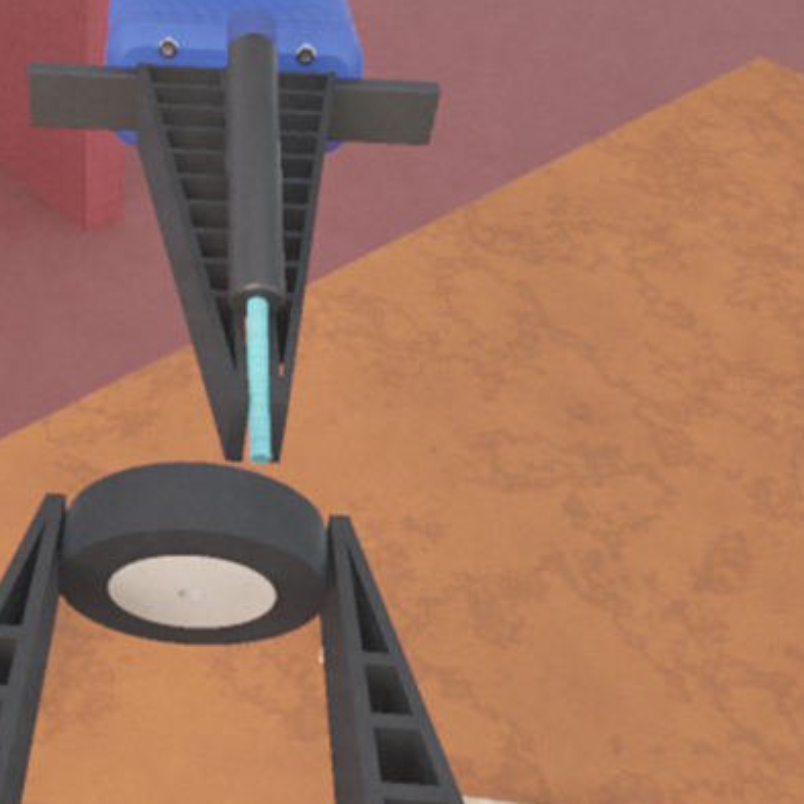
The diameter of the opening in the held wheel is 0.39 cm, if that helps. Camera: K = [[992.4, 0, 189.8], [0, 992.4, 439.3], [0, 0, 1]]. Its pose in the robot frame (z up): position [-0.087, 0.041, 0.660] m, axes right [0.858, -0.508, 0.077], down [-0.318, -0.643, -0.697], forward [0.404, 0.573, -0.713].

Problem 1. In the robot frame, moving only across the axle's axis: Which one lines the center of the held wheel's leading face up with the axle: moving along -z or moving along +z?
+z
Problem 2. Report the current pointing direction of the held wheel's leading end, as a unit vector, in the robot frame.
[0.54, 0.82, 0.19]
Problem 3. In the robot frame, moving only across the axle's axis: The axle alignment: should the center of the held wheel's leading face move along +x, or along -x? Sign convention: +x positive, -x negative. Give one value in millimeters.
8.4
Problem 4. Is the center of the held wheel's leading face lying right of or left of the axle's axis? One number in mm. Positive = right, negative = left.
-10.1
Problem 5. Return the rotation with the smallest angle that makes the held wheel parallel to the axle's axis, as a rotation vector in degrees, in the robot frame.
[4, -3, 3]
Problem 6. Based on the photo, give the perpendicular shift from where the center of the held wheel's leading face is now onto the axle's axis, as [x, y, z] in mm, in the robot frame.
[8.4, -5.5, 1.7]
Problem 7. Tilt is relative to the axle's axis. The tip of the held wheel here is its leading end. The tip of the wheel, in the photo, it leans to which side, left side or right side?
right
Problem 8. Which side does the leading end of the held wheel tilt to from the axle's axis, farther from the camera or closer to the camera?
Farther
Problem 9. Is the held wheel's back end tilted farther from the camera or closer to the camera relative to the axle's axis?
Closer
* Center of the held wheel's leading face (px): (195, 527)
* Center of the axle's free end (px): (260, 459)
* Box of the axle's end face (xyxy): [249, 454, 270, 463]
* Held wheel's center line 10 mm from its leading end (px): (192, 586)
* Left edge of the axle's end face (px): (249, 459)
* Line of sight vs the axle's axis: 63°
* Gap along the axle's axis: 11.5 mm
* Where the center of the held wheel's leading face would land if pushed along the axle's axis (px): (196, 461)
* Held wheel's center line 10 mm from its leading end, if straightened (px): (194, 588)
